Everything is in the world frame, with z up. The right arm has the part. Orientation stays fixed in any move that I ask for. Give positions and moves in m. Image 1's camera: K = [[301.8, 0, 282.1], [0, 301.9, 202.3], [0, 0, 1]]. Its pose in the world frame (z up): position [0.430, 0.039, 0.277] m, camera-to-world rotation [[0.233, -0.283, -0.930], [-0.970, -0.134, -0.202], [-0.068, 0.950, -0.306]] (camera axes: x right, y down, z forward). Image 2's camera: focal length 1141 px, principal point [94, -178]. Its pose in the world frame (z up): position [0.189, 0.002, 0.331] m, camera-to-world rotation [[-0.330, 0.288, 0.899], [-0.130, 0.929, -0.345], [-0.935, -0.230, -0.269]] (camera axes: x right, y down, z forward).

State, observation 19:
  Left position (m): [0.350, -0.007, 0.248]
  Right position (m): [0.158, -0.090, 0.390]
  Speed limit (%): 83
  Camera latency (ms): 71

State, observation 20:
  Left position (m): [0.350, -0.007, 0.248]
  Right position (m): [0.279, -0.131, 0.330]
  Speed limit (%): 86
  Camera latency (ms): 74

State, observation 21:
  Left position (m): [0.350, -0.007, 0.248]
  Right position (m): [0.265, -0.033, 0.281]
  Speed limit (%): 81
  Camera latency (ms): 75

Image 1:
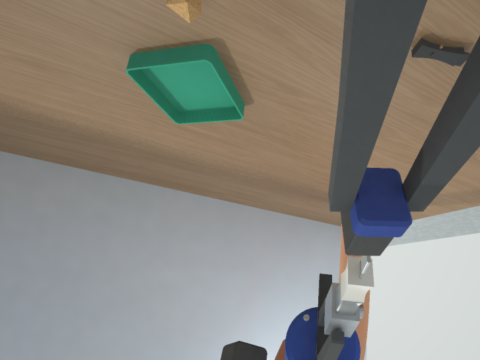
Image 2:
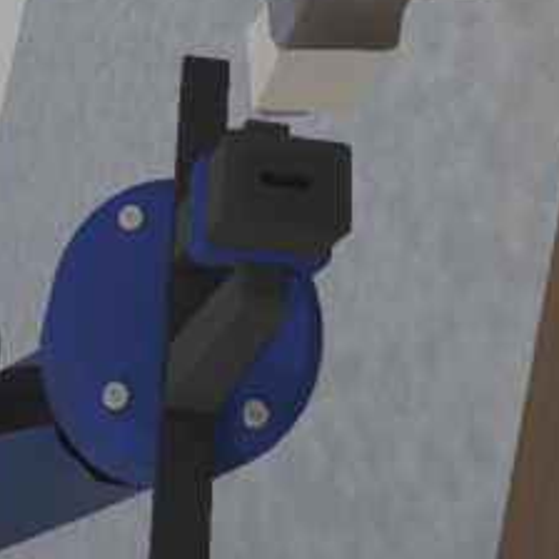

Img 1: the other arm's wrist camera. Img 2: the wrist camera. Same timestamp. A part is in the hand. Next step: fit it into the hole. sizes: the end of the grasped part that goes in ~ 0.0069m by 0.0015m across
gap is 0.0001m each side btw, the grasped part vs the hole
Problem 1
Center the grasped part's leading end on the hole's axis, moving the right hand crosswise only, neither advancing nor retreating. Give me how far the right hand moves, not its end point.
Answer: [-0.002, 0.005, -0.003]
